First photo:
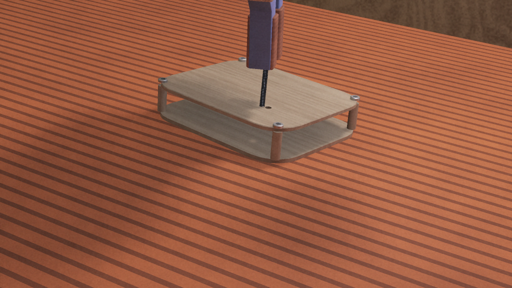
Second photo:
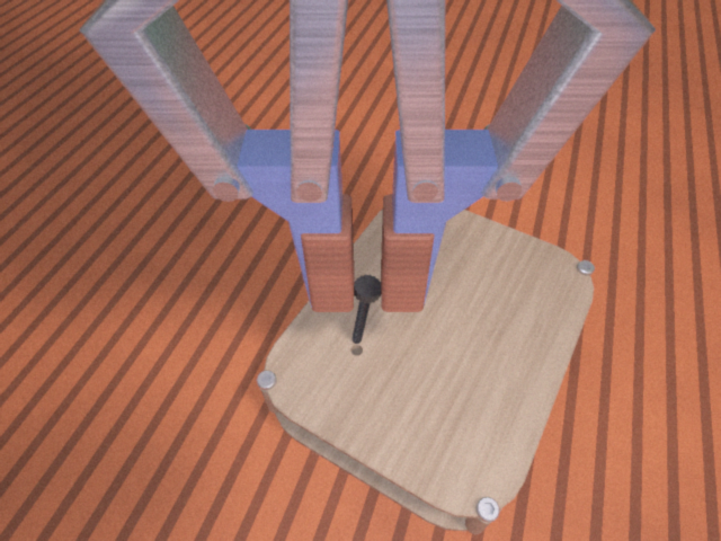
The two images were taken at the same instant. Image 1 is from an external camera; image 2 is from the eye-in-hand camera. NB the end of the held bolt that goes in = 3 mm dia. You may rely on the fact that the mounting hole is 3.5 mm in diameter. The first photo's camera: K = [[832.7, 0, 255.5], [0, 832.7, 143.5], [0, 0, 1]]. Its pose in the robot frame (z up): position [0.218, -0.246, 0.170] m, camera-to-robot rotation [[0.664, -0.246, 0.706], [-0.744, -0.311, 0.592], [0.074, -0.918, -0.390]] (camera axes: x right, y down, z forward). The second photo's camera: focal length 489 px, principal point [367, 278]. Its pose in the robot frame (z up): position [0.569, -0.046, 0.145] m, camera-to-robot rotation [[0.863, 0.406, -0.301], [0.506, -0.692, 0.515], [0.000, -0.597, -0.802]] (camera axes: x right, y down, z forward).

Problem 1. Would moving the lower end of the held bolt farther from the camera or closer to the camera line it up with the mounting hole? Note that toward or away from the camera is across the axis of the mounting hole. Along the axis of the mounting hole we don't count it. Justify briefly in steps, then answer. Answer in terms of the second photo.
The second photo: tip at [356, 339], mounting hole at [356, 350]
The first photo: tip at [262, 106], mounting hole at [268, 107]
Let g be the gap along the axis, d the offset away from the second photo's camera, and s the offset to the right in the second photo
s ≈ 0.1 mm
In the second photo it looks 3.0 mm out along the axis: 0.47 g + 0.88 d = 3.0
In the first photo it looks 0.5 mm out along the axis: 0.94 g + 0.04 d + 0.35 s = 0.5
Solving: g = 0.4 mm, d = 3.2 mm
So: Closer
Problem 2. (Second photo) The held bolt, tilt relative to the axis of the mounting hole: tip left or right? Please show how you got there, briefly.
Tip at [356, 339]
20 mm back along its center line: [364, 301]
If it were straight, that would be at [355, 301]
The difference has a component of 9.5 px right
At about 3.86 px/mm, that's 9.5 / 3.86 = 2.5 mm
Its tail end leans asin(2.5 / 20) = 7° that way, so its tip points left
So: Left
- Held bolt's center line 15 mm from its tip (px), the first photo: [264, 78]
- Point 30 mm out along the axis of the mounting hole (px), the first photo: [272, 52]
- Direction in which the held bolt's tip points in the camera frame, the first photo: [-0.10, 0.96, 0.28]
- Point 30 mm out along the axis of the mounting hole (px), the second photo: [354, 290]
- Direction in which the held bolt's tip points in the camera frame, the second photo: [-0.12, 0.59, 0.80]
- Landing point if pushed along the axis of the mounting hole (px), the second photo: [356, 340]
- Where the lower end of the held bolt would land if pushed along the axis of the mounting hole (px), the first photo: [261, 106]
